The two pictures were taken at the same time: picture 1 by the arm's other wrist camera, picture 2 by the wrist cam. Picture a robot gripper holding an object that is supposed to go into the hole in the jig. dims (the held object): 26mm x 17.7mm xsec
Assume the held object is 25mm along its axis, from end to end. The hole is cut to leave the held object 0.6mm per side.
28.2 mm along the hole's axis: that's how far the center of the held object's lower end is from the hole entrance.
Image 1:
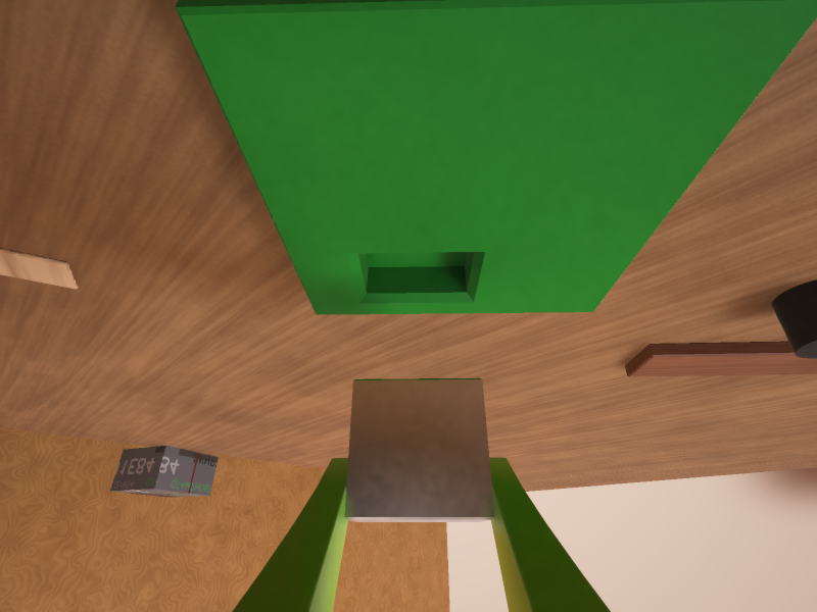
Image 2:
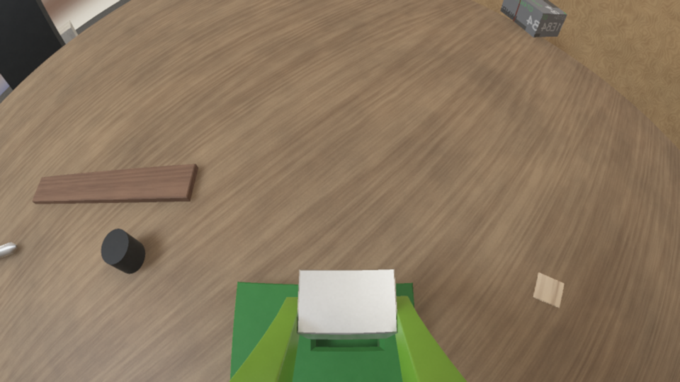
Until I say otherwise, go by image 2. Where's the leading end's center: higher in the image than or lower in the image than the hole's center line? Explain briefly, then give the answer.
Leading end at (347, 314), hole at (347, 325)
Gap along the axis ≈ 28.2 mm
Pushed straight in, it lands at (347, 322)
Its miss has a component of 3.5 px up in the image
Scale that way ≈ 2.26 px/mm
Offset = 3.5 / 2.26 = 1.5 mm
=> higher

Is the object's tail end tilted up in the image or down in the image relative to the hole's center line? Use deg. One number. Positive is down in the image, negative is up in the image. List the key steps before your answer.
Leading end at (347, 314)
20 mm back along its center line: (347, 304)
If it were straight, that would be at (347, 305)
The difference has a component of 0.7 px up in the image
At about 3.48 px/mm, that's 0.7 / 3.48 = 0.2 mm
Its tail end leans asin(0.2 / 20) = 1° that way, so its leading end points down in the image
=> -1

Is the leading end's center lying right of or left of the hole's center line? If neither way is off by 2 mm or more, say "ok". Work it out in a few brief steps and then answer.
Leading end at (347, 314), hole at (347, 325)
Gap along the axis ≈ 28.2 mm
Pushed straight in, it lands at (347, 322)
Its miss has a component of 0.1 px left
Scale that way ≈ 2.35 px/mm
Offset = 0.1 / 2.35 = 0.0 mm
=> ok
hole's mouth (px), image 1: (416, 280)
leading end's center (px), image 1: (417, 391)
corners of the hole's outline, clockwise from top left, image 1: (357, 258), (475, 257), (467, 298), (366, 299)
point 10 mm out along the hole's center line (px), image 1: (416, 315)
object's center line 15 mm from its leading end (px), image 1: (418, 463)
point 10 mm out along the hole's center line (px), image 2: (347, 323)
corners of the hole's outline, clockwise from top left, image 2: (316, 304), (378, 303), (380, 346), (315, 346)
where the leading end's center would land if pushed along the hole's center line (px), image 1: (416, 283)
